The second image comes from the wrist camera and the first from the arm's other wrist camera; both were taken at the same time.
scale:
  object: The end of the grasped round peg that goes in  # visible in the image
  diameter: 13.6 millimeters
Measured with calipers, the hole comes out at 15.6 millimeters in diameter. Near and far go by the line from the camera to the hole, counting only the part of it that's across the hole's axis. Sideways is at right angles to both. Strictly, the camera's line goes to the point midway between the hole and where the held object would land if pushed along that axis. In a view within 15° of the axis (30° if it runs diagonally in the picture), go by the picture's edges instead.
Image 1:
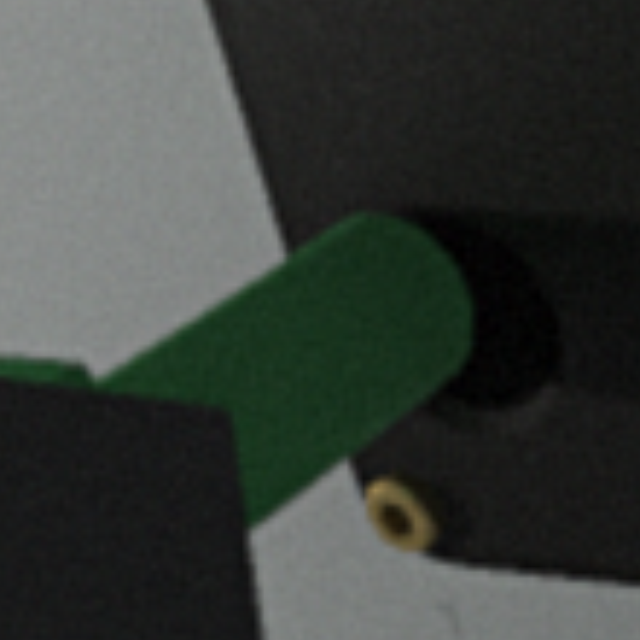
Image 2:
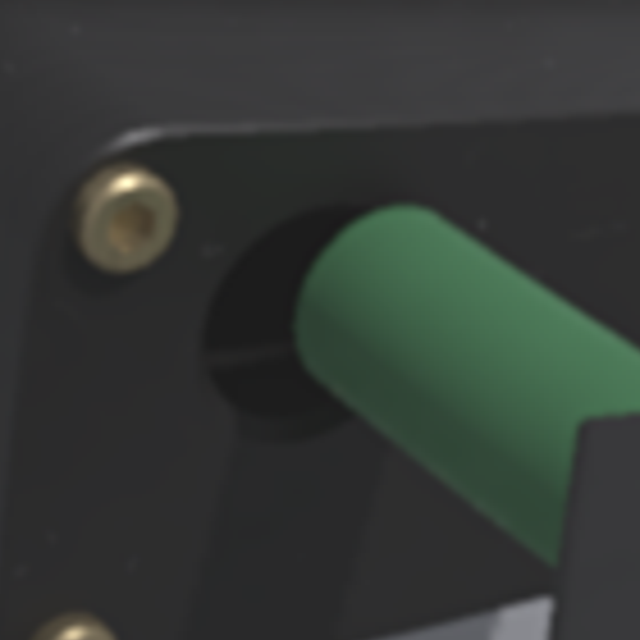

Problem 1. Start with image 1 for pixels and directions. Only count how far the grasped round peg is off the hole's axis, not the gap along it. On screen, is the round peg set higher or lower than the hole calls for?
higher

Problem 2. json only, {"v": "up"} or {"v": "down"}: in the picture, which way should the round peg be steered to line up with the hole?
{"v": "down"}

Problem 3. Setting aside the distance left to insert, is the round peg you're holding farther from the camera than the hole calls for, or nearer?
Farther

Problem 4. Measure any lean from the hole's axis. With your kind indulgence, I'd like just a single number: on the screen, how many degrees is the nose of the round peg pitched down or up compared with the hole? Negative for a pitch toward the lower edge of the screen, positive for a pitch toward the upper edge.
-2°

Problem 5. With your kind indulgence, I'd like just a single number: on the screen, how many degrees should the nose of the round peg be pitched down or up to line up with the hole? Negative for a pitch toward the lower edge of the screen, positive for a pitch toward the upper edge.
+2°

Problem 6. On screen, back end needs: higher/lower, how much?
Lower, 2°
